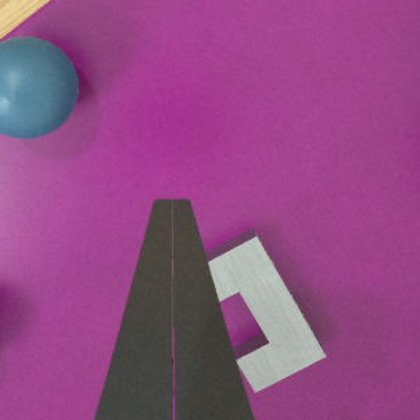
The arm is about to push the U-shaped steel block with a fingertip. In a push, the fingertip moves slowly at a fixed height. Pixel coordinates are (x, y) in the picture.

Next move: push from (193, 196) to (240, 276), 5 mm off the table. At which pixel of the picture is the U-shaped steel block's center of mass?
(259, 308)

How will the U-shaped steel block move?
It slides along with almost no turn.
